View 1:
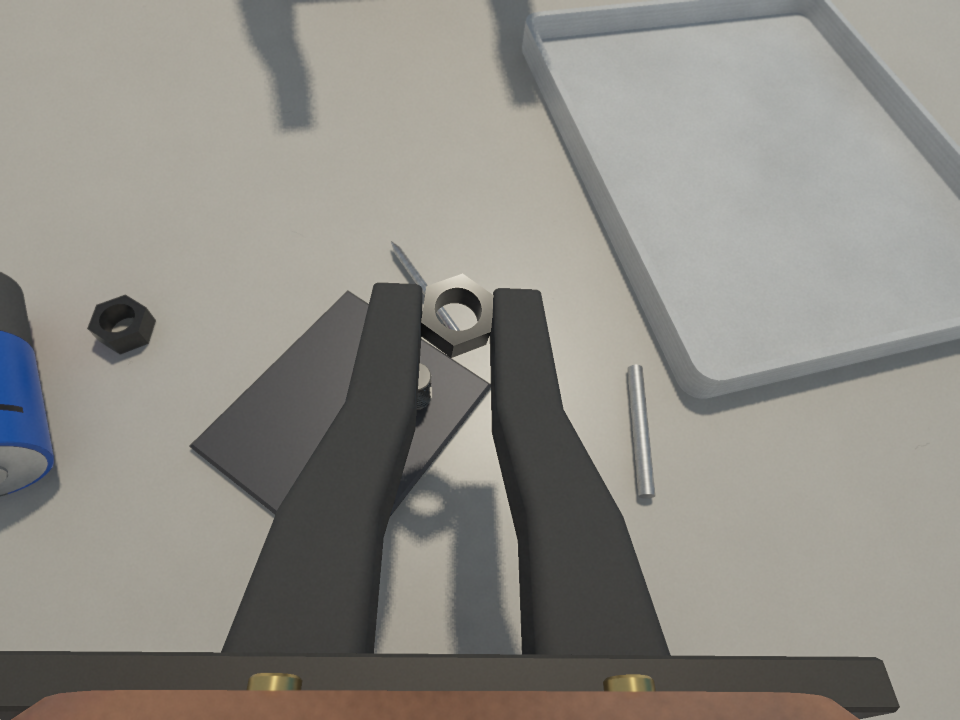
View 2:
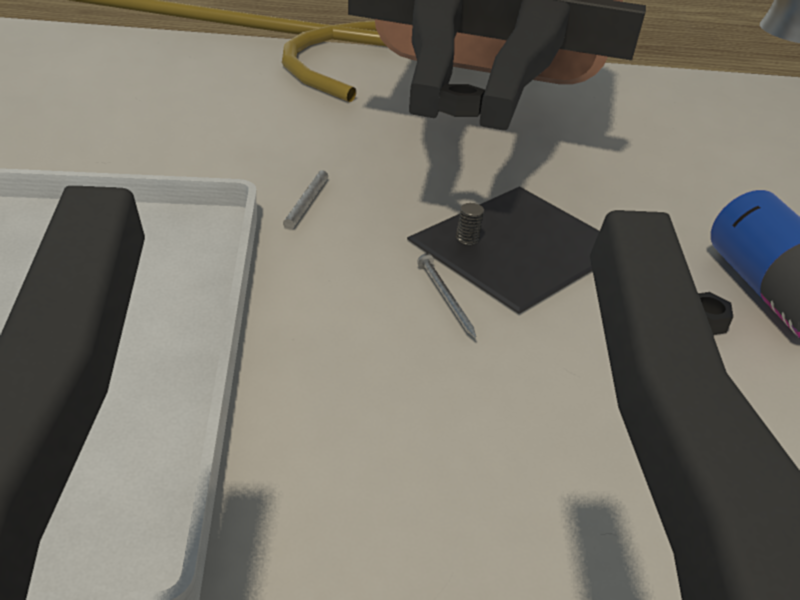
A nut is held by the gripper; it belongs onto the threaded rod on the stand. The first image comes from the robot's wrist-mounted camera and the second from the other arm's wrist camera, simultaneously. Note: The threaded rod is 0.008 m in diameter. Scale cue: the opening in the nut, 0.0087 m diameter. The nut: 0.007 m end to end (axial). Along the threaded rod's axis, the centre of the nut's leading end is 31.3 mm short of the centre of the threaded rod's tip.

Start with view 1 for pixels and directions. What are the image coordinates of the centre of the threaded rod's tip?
(415, 375)
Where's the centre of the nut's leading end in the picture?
(455, 323)
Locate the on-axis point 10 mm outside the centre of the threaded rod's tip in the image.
(414, 356)
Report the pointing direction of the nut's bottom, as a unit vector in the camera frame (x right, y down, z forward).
[-0.12, 0.34, 0.93]
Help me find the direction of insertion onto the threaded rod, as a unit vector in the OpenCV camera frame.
[-0.07, 0.47, 0.88]
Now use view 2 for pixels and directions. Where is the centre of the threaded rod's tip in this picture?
(472, 208)
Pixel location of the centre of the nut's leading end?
(460, 111)
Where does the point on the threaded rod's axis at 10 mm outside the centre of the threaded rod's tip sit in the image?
(476, 182)
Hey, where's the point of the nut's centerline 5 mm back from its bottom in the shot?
(462, 95)
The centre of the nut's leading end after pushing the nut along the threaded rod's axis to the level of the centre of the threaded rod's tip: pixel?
(448, 197)
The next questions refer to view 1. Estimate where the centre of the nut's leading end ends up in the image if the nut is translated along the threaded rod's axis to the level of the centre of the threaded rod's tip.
(450, 392)
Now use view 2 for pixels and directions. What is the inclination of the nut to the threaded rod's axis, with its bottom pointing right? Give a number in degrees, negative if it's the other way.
2
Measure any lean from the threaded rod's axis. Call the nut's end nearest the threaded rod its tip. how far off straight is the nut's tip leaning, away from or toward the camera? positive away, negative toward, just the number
-8°
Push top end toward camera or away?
toward
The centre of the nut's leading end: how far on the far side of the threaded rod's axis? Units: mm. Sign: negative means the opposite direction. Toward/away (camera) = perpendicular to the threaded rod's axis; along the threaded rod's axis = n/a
5
